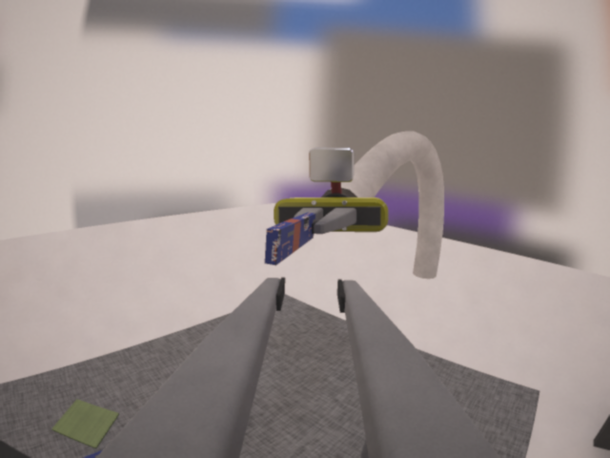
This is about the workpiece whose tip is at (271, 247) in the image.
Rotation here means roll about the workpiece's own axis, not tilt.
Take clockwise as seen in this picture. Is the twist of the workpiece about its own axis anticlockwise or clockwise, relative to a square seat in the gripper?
clockwise
